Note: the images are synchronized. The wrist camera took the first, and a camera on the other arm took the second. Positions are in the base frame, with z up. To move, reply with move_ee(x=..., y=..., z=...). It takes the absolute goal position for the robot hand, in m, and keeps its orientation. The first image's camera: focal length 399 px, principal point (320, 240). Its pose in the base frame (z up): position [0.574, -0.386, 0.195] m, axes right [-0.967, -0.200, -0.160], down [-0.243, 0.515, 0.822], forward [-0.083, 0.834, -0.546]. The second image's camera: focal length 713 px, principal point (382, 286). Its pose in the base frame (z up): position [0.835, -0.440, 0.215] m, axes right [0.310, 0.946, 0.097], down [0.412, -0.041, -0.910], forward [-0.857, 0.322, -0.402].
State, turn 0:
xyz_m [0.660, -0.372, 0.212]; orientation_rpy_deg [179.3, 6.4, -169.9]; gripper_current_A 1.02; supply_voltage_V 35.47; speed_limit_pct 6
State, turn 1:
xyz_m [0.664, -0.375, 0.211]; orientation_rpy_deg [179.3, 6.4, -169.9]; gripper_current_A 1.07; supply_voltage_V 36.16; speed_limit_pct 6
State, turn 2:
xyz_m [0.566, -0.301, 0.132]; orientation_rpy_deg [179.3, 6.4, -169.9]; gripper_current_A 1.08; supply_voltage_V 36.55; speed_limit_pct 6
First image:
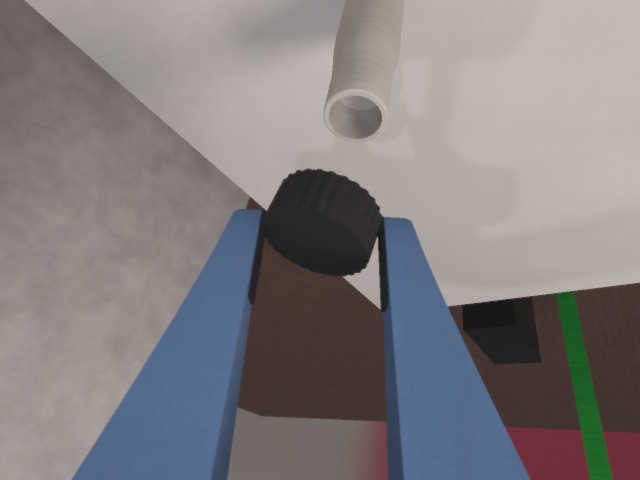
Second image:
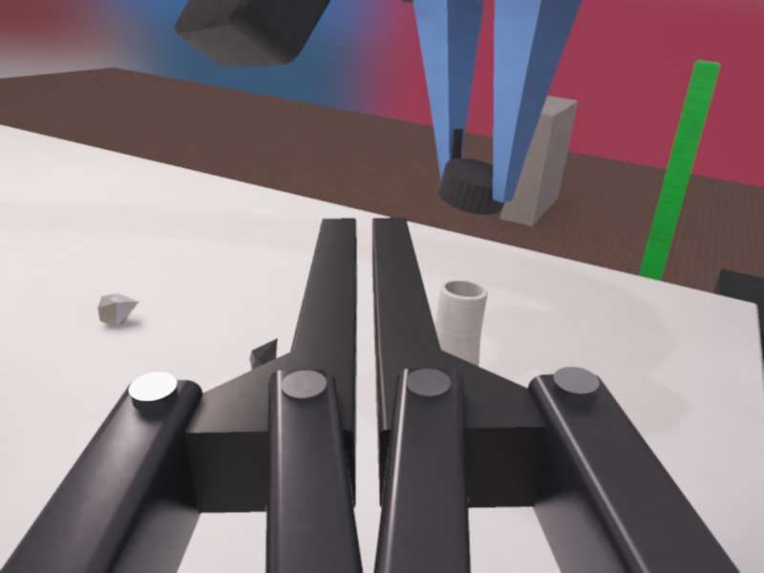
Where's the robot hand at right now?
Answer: [0.566, -0.301, 0.132]

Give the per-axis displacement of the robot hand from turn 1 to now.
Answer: [-0.098, 0.074, -0.079]
